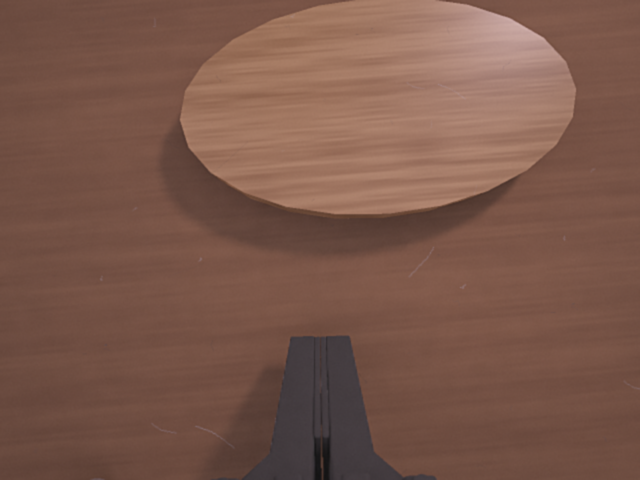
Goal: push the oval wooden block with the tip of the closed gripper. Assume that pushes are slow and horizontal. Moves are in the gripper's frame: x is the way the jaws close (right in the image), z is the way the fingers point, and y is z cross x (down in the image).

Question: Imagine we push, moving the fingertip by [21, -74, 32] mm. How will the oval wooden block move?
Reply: It slides along with almost no turn.
